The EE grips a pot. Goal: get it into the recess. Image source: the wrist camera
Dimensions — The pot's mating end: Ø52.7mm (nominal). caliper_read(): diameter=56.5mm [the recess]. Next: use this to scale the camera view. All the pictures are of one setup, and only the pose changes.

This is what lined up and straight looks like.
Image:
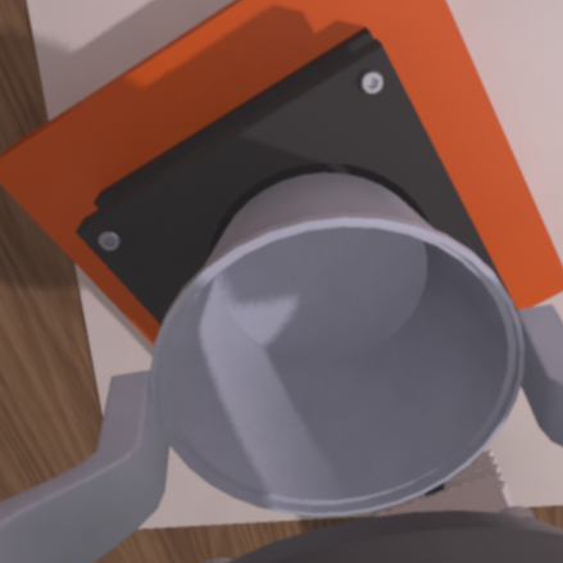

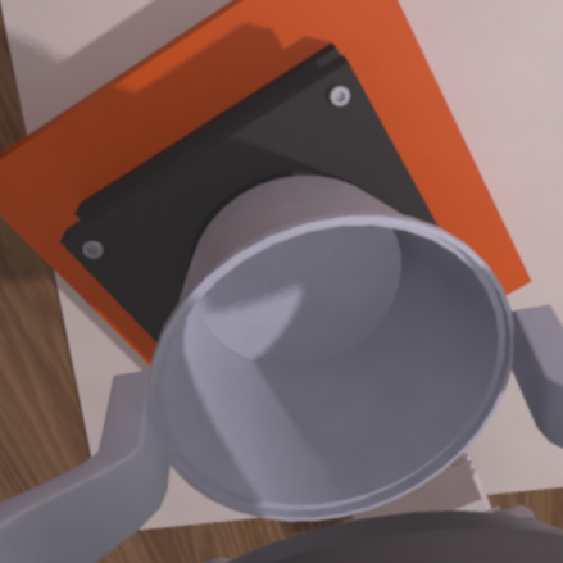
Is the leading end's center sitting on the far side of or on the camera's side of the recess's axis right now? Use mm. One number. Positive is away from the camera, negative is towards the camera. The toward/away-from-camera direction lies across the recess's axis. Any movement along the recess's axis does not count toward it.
-4.3
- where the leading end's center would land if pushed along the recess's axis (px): (297, 259)
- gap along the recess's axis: 9.9 mm

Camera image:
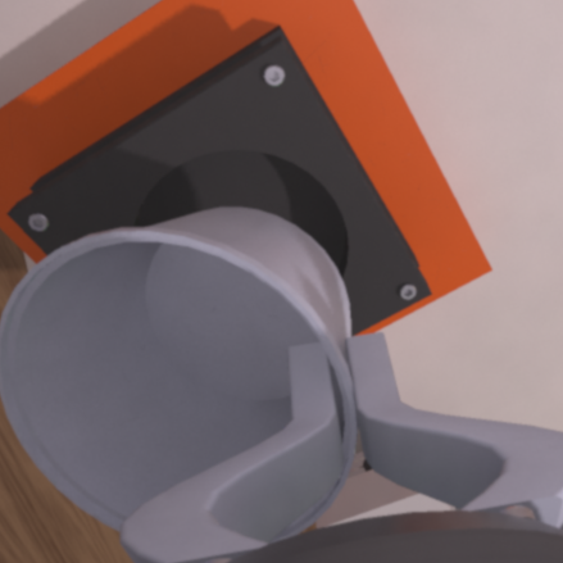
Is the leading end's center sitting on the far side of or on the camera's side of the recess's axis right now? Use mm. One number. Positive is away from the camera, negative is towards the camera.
6.4
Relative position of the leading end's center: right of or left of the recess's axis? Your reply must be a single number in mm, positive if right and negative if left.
1.4
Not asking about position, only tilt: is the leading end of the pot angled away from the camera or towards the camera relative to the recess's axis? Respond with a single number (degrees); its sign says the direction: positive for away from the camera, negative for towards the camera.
5
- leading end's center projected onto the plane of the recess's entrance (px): (246, 274)
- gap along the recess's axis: 18.1 mm

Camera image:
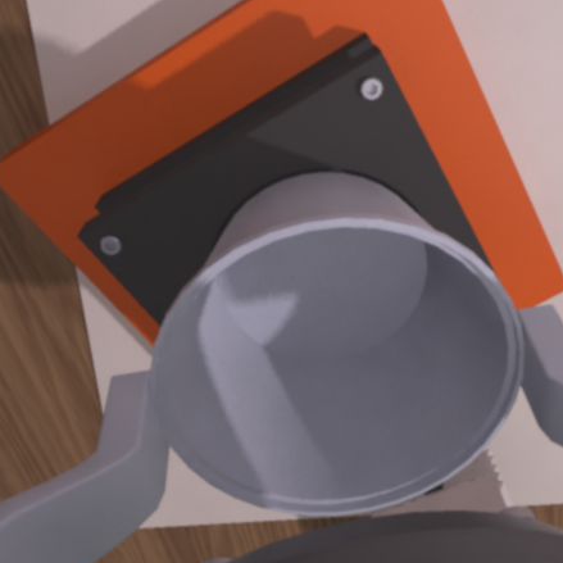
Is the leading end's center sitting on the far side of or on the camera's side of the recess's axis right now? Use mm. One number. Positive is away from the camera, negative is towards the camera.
-1.5
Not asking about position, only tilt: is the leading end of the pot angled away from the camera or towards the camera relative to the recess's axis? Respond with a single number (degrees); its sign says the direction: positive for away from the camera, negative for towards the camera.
0
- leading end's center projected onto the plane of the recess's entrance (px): (323, 270)
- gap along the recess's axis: 1.8 mm

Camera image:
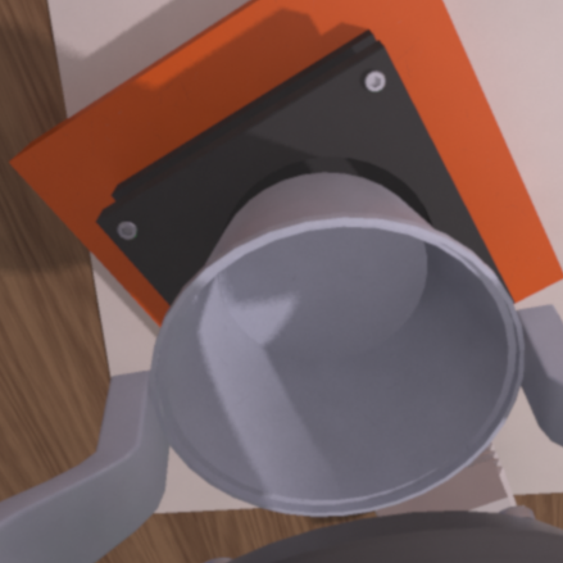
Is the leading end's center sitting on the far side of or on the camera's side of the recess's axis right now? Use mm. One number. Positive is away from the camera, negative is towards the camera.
-1.9
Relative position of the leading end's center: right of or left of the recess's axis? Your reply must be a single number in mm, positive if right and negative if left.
-1.7
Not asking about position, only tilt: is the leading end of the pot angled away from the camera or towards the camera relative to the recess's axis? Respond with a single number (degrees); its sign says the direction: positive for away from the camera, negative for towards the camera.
0
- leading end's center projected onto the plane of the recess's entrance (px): (321, 255)
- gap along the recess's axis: 10.1 mm

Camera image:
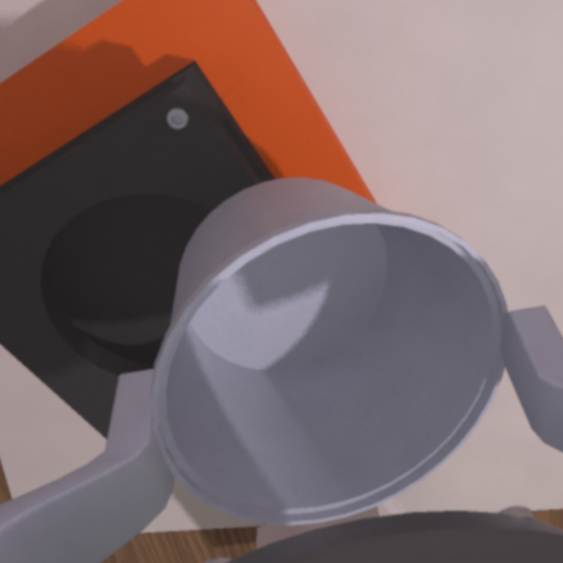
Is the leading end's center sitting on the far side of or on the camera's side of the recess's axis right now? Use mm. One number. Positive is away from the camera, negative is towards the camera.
-13.9
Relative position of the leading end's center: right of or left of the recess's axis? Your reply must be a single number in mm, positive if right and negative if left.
31.1
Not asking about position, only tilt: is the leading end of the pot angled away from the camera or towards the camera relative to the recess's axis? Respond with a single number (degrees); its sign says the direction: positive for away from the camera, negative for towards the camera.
4
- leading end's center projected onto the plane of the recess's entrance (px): (288, 264)
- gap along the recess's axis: 8.5 mm
